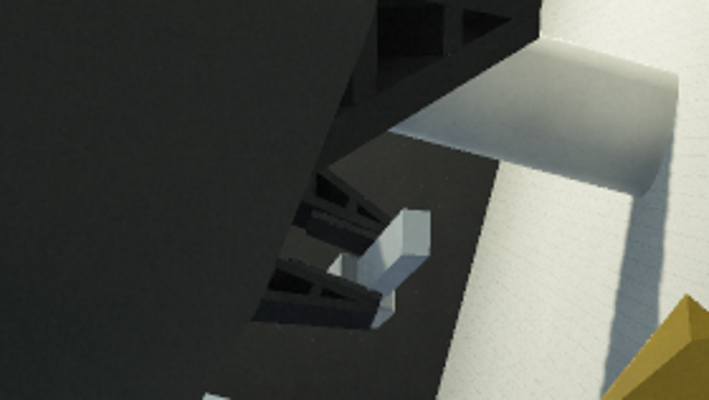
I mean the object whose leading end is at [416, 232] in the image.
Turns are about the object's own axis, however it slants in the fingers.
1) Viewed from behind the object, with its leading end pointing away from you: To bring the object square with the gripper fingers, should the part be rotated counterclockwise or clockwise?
Counterclockwise
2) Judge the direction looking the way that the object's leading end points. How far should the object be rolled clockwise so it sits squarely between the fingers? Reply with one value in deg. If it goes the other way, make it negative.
-20
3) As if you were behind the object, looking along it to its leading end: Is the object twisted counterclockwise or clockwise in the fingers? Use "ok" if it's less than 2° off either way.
Clockwise
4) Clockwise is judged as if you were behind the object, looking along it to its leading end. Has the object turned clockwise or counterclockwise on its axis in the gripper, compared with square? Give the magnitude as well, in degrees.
20° clockwise
